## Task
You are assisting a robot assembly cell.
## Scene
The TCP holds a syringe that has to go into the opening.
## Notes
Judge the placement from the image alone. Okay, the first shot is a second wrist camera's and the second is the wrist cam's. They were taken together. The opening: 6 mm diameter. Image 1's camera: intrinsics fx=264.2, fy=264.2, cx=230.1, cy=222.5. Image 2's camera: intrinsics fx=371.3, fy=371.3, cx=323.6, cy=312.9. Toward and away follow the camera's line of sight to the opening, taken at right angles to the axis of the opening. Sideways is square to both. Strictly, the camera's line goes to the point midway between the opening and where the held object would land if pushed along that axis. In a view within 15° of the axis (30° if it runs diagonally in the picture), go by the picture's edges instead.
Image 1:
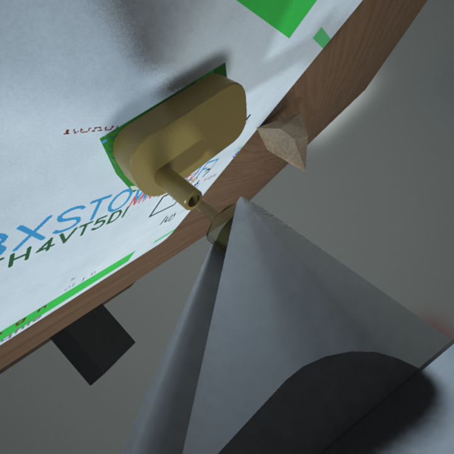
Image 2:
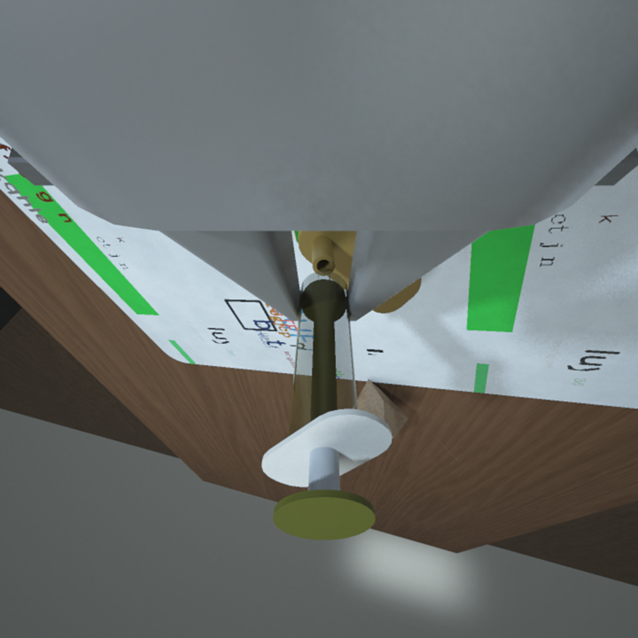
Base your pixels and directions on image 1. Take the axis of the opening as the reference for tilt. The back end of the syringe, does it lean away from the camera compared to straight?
Yes
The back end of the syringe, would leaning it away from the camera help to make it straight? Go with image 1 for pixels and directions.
No
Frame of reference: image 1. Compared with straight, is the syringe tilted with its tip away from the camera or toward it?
It's tilted with its tip toward the camera.
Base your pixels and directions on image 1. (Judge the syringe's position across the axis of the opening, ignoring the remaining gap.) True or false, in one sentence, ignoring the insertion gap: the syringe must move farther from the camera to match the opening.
False, it must not move farther from the camera.
